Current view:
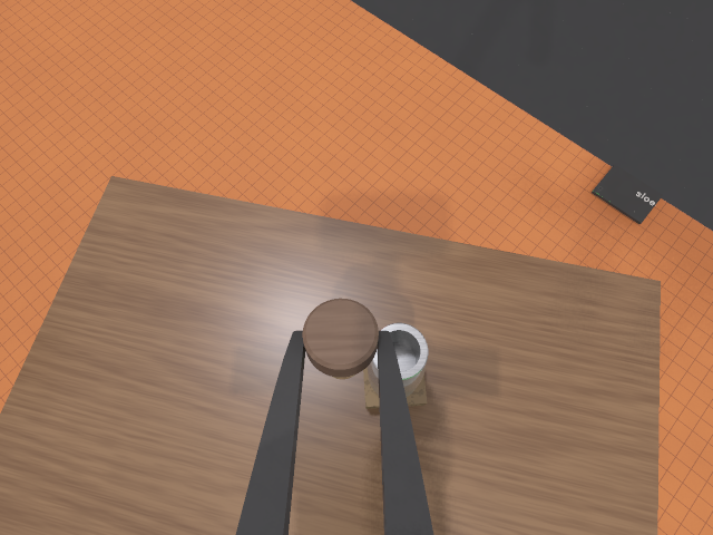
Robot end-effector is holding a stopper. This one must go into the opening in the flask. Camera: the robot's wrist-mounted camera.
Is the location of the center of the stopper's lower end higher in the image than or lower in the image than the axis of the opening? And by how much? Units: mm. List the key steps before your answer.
Tip at (342, 359), opening at (399, 350)
Gap along the axis ≈ 27.2 mm
Pushed straight in, it lands at (347, 372)
Its miss has a component of 21.2 px down in the image
Scale that way ≈ 2.75 px/mm
Offset = 21.2 / 2.75 = 7.7 mm
So: 7.7 mm lower

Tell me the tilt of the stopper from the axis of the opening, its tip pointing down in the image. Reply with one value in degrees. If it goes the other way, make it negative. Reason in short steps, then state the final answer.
Tip at (342, 359)
20 mm back along its center line: (340, 335)
If it were straight, that would be at (337, 347)
The difference has a component of 12.0 px up in the image
At about 3.67 px/mm, that's 12.0 / 3.67 = 3.3 mm
Its top leans asin(3.3 / 20) = 9° that way, so its tip points down in the image
So: 9

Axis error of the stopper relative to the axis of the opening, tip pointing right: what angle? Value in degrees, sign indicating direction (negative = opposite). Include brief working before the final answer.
Tip at (342, 359)
20 mm back along its center line: (340, 335)
If it were straight, that would be at (337, 347)
The difference has a component of 3.0 px right
At about 3.69 px/mm, that's 3.0 / 3.69 = 0.8 mm
Its top leans asin(0.8 / 20) = 2° that way, so its tip points left
So: -2

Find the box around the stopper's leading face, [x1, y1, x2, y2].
[323, 341, 362, 379]

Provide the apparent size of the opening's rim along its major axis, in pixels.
42

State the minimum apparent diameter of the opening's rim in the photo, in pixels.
41

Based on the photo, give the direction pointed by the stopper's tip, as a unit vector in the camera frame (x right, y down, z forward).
[0.00, 0.50, 0.87]

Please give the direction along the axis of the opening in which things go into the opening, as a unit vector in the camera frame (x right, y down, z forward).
[0.04, 0.35, 0.94]
